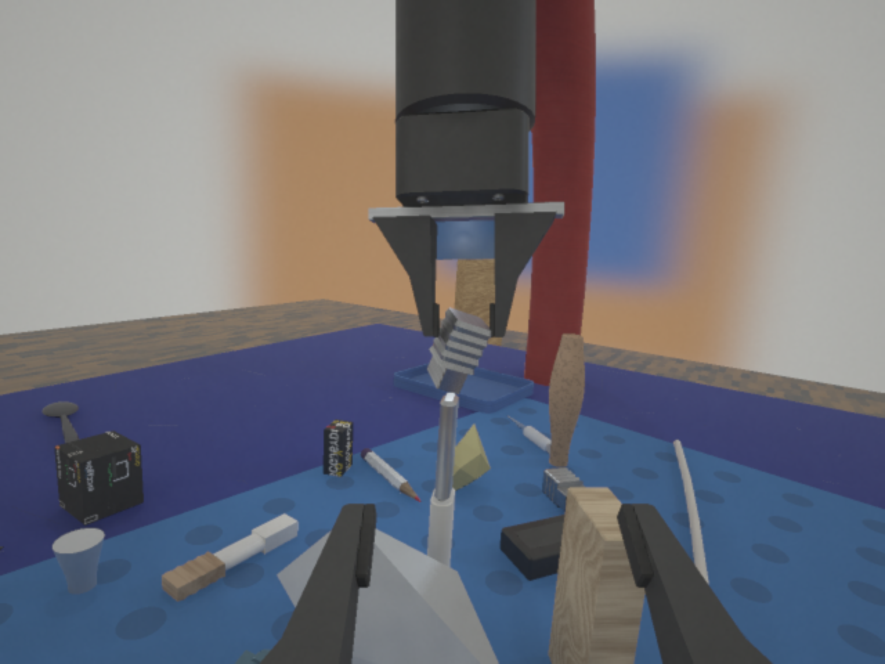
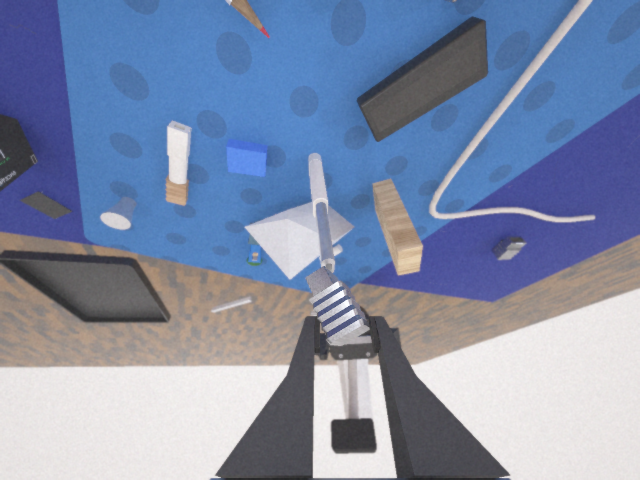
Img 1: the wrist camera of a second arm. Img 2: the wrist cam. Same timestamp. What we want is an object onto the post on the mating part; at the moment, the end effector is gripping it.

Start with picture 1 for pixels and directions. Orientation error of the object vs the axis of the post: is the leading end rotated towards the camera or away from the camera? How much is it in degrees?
away, 5°
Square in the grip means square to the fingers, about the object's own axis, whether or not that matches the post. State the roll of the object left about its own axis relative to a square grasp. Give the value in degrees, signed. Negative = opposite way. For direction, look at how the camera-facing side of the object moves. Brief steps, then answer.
Across its leading end, its midline runs from (431, 378) to (453, 384)
Square in the fingers, that would run from (431, 376) to (454, 386)
So it's rolled about 24° right
So: -24
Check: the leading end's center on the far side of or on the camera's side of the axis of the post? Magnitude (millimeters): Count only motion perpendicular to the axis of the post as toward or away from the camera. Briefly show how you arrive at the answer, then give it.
Picture 1: leading end at (442, 381), post at (449, 396)
Picture 2: leading end at (322, 277), post at (328, 269)
Let g be the gap along the axis, d the offset away from picture 1's camera, and s the offset to the right in picture 1
s ≈ -4.1 mm
In picture 1 it looks 7.2 mm out along the axis: 0.95 g + 0.31 d = 7.2
In picture 2 it looks 3.8 mm out along the axis: 0.85 g - 0.52 d - 0.01 s = 3.8
Solving: g = 6.5 mm, d = 3.4 mm
So: far side, 3.4 mm
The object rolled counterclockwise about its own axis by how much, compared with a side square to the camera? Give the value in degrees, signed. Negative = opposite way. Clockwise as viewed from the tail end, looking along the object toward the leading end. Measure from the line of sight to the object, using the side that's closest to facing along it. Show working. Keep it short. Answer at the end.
Across its leading end, its midline runs from (431, 378) to (453, 384)
Square to the camera, that would run from (431, 376) to (454, 386)
So it's rolled about 24° counterclockwise
So: +24
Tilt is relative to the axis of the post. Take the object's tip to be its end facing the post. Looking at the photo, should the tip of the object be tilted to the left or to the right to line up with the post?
To the right.
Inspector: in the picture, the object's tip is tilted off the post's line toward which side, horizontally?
Left
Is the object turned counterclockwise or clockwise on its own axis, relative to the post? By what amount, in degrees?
counterclockwise, 25°
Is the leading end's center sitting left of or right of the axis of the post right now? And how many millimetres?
left, 4.1 mm
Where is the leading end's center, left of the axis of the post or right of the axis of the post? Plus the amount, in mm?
left, 4.1 mm
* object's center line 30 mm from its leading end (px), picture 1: (466, 327)
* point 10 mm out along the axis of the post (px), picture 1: (451, 377)
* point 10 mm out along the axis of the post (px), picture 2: (330, 284)
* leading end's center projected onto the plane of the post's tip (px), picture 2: (321, 267)
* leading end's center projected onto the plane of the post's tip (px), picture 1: (441, 394)
